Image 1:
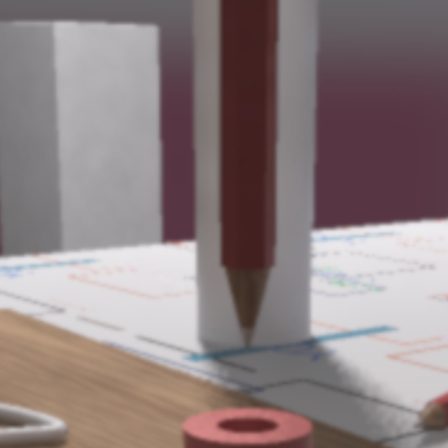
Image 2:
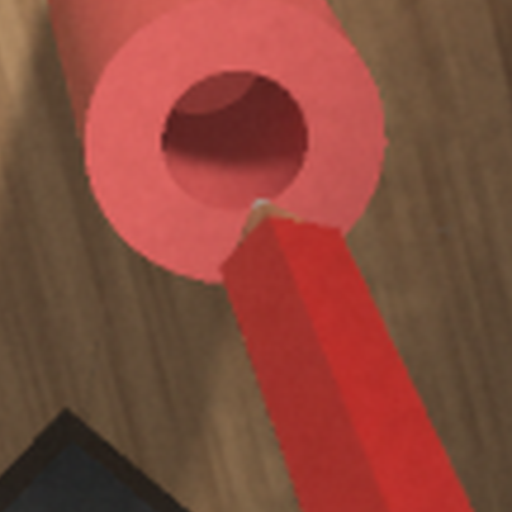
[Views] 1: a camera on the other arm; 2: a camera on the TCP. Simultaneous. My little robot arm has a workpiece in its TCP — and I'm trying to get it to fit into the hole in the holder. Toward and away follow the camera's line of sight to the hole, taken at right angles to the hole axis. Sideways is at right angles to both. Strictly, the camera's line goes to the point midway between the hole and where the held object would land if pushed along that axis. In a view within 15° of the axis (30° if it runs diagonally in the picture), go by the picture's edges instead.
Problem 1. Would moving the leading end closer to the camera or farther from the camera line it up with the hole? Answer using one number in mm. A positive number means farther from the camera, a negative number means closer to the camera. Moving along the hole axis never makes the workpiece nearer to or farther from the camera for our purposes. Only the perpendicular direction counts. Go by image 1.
0.2
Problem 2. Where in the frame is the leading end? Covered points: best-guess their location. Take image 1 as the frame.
x=247, y=346
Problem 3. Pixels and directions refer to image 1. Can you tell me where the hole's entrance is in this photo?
x=247, y=425
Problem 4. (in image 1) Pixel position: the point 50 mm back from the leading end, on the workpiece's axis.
x=248, y=70
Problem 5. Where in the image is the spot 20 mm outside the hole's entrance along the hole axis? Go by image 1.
x=248, y=322
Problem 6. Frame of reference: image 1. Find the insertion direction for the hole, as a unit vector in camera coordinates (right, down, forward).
[-0.02, 0.95, 0.31]
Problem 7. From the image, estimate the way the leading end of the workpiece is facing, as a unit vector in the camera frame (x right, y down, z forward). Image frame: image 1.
[-0.02, 0.95, 0.32]
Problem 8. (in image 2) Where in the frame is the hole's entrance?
x=234, y=140
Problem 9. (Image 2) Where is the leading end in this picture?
x=259, y=205
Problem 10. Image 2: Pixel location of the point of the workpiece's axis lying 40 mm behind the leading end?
x=348, y=425
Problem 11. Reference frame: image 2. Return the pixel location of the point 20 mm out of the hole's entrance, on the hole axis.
x=270, y=224
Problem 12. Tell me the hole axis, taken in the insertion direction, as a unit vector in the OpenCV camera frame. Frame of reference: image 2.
[0.01, -0.18, 0.98]
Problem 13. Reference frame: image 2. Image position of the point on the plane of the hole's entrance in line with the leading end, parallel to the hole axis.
x=233, y=142
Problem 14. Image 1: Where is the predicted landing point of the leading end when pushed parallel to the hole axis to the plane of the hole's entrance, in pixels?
x=247, y=425
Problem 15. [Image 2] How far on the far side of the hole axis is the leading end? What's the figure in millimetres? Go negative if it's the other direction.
0.0
